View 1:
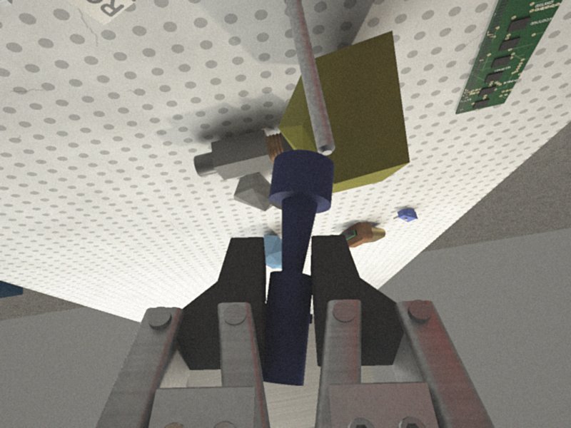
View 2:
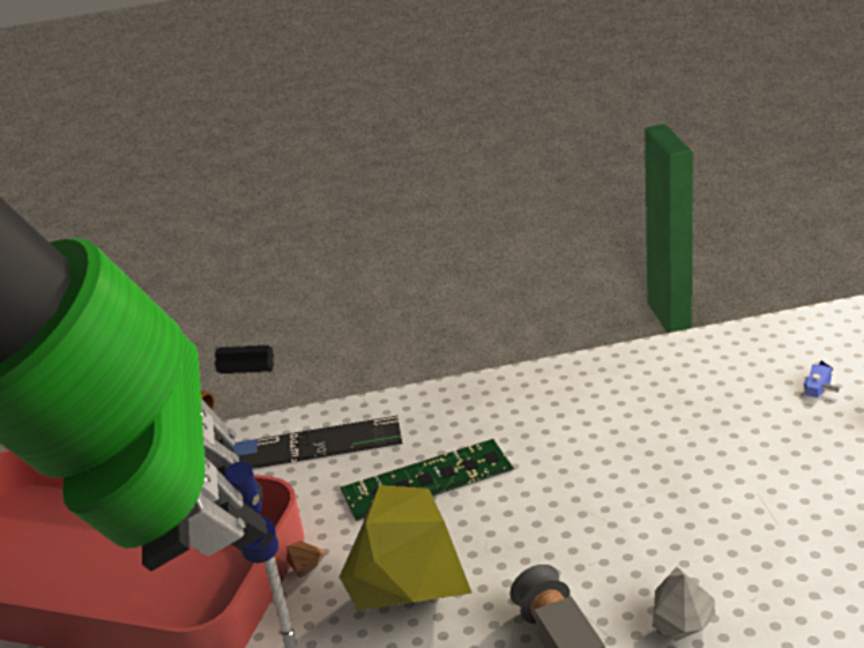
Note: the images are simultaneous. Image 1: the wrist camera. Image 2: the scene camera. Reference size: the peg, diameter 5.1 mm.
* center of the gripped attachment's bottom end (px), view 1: [304, 163]
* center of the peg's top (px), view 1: [327, 152]
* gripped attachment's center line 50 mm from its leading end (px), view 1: [283, 353]
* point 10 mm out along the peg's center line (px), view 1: [334, 184]
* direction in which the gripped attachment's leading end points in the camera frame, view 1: [0.11, -0.94, 0.32]
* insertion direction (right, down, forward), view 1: [-0.16, -0.93, 0.34]
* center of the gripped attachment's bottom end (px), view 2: [260, 547]
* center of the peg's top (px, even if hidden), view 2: [264, 540]
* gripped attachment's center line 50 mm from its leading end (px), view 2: [241, 481]
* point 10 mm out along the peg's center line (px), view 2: [259, 523]
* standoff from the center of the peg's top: 3.1 mm
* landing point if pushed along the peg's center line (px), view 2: [261, 552]
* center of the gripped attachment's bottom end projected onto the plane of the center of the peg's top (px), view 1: [302, 153]

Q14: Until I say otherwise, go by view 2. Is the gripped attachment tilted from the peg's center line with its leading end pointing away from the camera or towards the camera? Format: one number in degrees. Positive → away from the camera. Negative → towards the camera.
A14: 15.8

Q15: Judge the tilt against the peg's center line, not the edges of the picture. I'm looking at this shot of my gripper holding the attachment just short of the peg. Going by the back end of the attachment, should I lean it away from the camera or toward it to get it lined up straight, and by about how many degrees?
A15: Away from the camera, 15.8°

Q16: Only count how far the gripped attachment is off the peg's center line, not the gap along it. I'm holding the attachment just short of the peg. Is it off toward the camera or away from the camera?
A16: It's off toward the camera.

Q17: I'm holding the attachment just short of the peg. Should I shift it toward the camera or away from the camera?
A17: I should shift it away from the camera.
